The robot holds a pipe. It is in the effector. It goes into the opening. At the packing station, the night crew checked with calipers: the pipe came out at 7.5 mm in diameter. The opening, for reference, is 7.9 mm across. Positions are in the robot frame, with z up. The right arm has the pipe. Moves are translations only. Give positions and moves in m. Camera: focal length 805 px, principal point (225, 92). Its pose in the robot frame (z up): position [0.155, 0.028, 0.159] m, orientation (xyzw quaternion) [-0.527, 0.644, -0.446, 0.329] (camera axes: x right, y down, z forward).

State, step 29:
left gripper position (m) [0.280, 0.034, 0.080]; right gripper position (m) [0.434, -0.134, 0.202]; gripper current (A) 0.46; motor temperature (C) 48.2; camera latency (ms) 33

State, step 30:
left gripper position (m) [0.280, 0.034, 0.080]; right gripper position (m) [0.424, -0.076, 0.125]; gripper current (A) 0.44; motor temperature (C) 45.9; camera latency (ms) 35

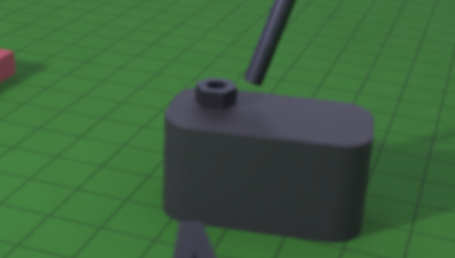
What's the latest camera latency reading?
35 ms

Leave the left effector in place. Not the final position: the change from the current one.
[0.000, 0.000, 0.000]

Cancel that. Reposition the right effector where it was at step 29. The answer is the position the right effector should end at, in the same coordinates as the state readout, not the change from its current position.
[0.434, -0.134, 0.202]
